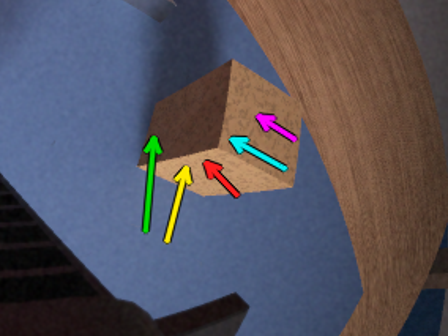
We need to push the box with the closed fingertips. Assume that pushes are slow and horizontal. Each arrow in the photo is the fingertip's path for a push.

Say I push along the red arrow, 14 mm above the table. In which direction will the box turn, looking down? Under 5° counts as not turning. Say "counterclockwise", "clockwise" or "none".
none
